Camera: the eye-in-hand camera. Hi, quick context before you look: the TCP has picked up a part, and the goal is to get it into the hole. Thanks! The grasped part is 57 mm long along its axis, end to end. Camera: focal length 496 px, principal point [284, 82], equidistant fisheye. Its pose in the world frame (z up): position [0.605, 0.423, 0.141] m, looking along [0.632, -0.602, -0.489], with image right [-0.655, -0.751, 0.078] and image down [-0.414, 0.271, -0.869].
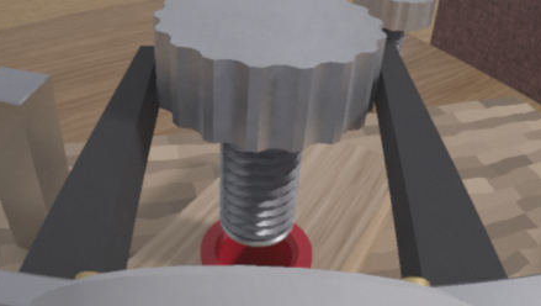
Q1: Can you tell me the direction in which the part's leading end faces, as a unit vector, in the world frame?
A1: [-0.02, 0.02, -1.00]
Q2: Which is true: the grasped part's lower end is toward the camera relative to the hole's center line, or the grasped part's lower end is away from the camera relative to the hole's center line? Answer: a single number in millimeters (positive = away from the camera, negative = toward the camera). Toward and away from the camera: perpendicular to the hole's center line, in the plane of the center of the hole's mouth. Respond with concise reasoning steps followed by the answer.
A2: Leading end at [256, 221], hole at [256, 249]
Gap along the axis ≈ 12.9 mm
Pushed straight in, it lands at [254, 252]
Its miss has a component of 3.7 px toward the camera
Scale that way ≈ 2.61 px/mm
Offset = 3.7 / 2.61 = 1.4 mm
Answer: -1.4
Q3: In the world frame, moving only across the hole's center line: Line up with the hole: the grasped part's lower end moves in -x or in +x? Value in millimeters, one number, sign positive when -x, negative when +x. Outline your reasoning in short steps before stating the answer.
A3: Move right ≈ 0.5 mm, along [-0.66, -0.75, 0.00]
Move away from the camera ≈ 1.4 mm, along [0.75, -0.66, 0.00]
x: 0.5 × -0.66 + 1.4 × 0.75 = 0.7 mm
Answer: -0.7
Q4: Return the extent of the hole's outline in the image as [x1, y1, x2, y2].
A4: [220, 223, 292, 277]
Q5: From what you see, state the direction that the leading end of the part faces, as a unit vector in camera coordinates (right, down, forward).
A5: [-0.08, 0.88, 0.47]
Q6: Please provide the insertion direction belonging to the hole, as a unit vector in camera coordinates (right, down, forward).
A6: [-0.08, 0.87, 0.49]
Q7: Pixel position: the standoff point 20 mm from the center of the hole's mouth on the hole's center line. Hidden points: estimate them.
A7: [260, 198]
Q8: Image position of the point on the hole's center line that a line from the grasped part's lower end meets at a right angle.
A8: [258, 218]
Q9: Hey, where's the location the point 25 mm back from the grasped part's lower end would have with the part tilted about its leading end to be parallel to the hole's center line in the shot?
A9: [261, 147]
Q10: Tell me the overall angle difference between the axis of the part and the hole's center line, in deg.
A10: 1°
